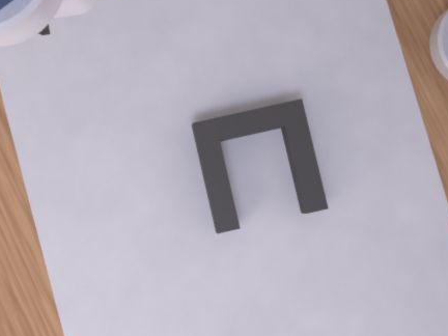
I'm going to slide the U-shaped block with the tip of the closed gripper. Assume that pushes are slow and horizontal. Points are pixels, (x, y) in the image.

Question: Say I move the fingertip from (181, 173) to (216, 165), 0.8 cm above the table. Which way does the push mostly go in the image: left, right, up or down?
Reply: right

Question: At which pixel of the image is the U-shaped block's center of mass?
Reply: (256, 156)

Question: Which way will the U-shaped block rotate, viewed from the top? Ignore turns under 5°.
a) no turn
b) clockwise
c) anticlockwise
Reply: a
